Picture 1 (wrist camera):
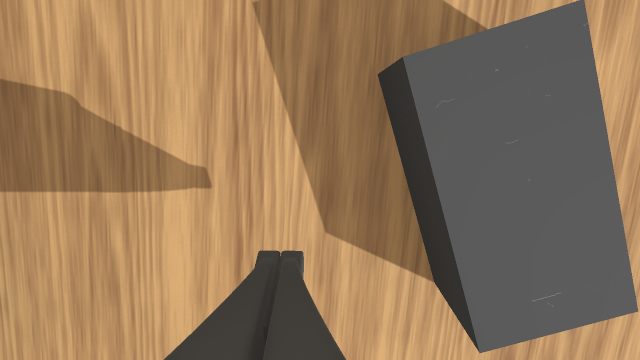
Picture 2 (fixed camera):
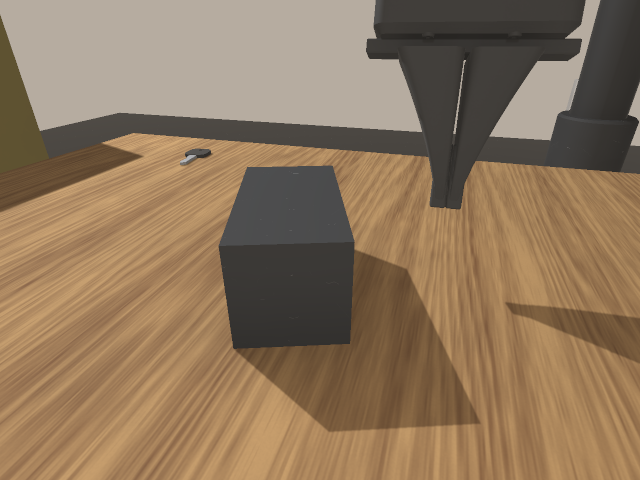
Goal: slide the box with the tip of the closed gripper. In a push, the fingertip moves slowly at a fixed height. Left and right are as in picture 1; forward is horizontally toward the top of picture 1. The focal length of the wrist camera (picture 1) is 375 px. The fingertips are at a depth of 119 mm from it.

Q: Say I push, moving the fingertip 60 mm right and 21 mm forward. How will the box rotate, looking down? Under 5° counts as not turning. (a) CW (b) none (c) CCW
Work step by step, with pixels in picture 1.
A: The push goes from [281, 259] to [476, 195].
In picture 1, it goes mostly right.
The center of mass is at [490, 176]. Projected to the push's height, it's at [512, 185].
The push's line passes through the center of mass.
Pushing right, through the center of mass, slides it with almost no turn.
Answer: b

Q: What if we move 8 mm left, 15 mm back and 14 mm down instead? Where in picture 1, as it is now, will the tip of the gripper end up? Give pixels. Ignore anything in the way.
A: [263, 284]
